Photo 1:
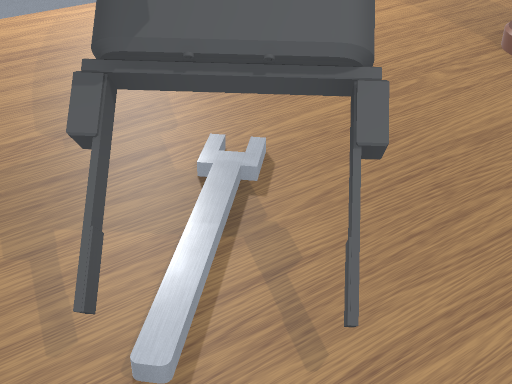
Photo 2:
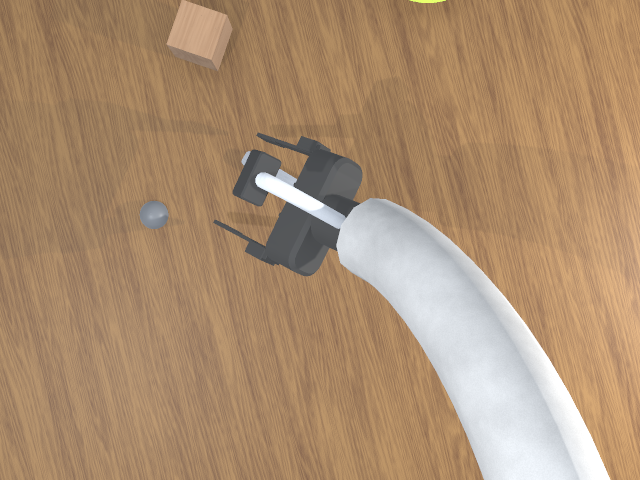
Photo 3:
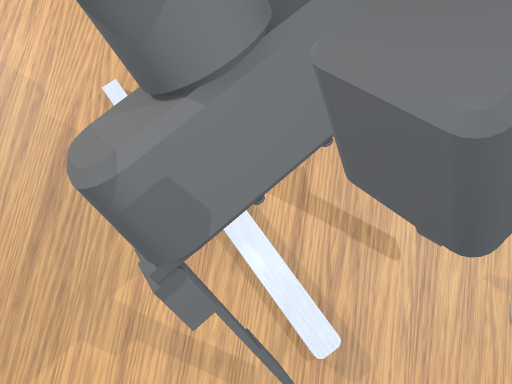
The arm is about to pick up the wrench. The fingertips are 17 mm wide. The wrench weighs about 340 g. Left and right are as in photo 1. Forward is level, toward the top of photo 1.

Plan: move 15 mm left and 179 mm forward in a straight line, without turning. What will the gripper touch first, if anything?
Nothing
